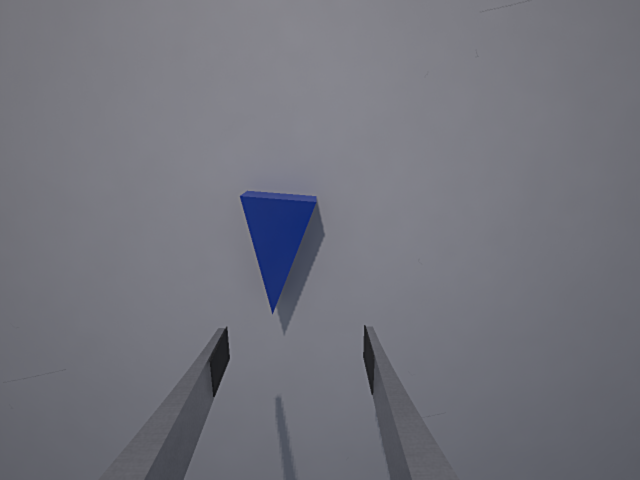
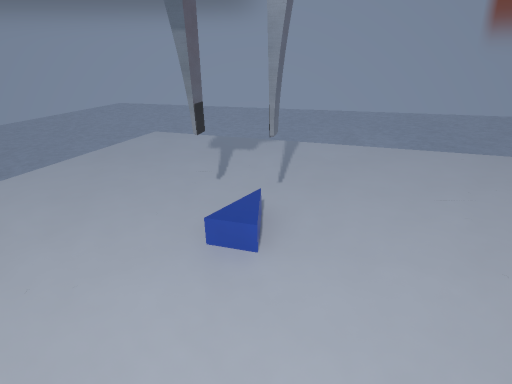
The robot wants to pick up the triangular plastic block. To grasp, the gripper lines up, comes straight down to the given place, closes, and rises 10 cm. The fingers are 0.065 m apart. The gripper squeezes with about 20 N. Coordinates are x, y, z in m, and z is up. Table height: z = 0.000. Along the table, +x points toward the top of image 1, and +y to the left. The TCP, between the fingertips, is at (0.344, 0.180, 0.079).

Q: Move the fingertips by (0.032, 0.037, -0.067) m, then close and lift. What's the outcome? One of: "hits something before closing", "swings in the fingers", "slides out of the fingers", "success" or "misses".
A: hits something before closing
